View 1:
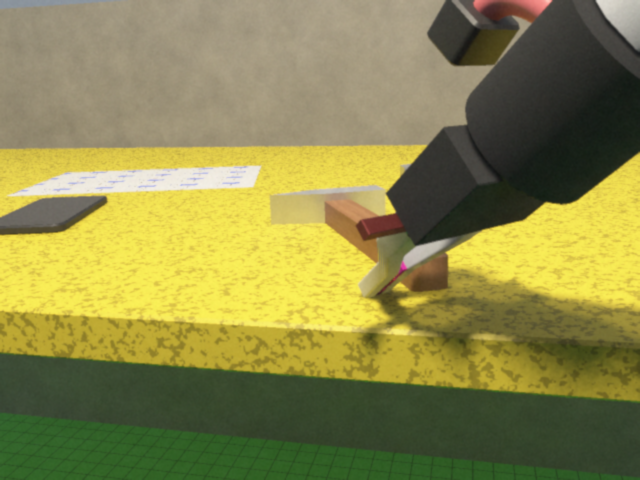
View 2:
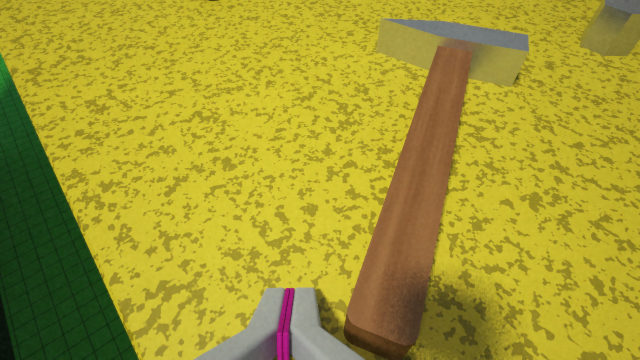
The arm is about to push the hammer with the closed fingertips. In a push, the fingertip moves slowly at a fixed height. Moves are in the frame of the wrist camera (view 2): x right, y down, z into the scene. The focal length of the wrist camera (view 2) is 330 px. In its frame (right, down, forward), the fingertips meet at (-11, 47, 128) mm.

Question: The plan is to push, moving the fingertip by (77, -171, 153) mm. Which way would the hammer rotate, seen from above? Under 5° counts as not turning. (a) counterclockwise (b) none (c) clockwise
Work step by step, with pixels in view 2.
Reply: The push goes from (290, 299) to (396, 33).
In view 2, it goes mostly up.
The center of mass is at (456, 59). Projected to the push's height, it's at (452, 70).
The push's line passes left of the center of mass.
Pushing up, left of the center of mass, turns it clockwise.
Answer: c
